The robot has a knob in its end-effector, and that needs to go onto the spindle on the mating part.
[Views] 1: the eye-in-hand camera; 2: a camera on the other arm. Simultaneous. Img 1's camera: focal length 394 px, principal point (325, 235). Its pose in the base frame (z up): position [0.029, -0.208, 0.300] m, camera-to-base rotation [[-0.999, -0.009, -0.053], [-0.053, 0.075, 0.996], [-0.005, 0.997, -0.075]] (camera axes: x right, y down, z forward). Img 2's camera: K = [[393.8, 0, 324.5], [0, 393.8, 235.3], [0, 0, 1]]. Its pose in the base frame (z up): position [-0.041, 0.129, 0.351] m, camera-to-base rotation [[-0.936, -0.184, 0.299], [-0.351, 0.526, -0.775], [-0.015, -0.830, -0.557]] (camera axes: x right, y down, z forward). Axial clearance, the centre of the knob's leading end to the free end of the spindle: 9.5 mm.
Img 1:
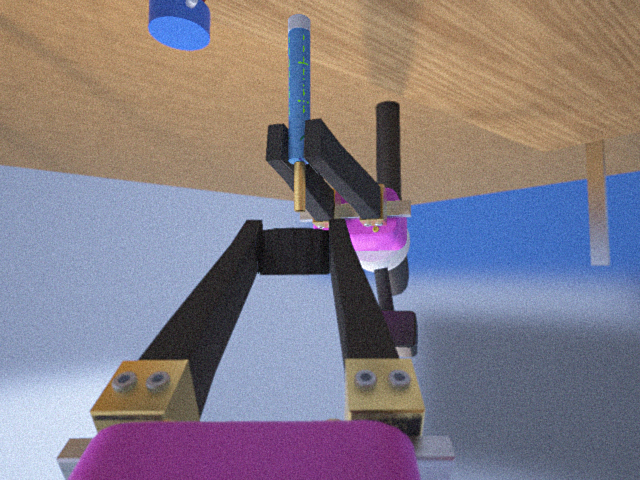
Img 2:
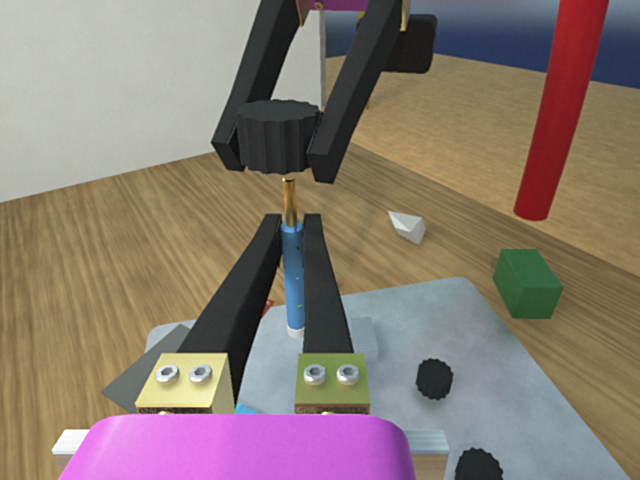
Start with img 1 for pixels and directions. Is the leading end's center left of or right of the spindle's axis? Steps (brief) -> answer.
Leading end at (294, 231), spindle at (299, 212)
Gap along the axis ≈ 9.5 mm
Pushed straight on, it lands at (294, 212)
Its miss has a component of 5.0 px left
Scale that way ≈ 2.04 px/mm
Offset = 5.0 / 2.04 = 2.5 mm
Answer: Left
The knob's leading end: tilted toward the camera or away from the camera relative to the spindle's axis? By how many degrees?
Away, 2°
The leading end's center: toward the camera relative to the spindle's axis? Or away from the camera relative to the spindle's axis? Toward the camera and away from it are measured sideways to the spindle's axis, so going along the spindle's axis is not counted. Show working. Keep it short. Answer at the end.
Img 1: leading end at (294, 231), spindle at (299, 212)
Img 2: leading end at (280, 159), spindle at (289, 178)
Let g be the gap along the axis, d the offset away from img 1's camera, and s the offset to the right in img 1
s ≈ -2.5 mm
In img 1 it looks 9.7 mm out along the axis: 0.99 g + 0.14 d = 9.7
In img 2 it looks 8.3 mm out along the axis: 0.9 g - 0.38 d - 0.19 s = 8.3
Solving: g = 9.5 mm, d = 2.0 mm
Answer: Away
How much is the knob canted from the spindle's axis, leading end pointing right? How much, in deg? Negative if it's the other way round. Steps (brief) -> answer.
Leading end at (294, 231)
20 mm back along its center line: (295, 272)
If it were straight, that would be at (294, 272)
The difference has a component of 0.1 px right
At about 2.05 px/mm, that's 0.1 / 2.05 = 0.0 mm
Its rear end leans asin(0.0 / 20) = 0° that way
Answer: 0
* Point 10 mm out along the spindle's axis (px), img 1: (299, 232)
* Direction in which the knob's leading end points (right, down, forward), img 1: [-0.01, -0.99, 0.11]
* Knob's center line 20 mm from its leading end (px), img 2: (278, 112)
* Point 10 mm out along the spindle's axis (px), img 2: (287, 157)
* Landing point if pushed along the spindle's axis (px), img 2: (281, 179)
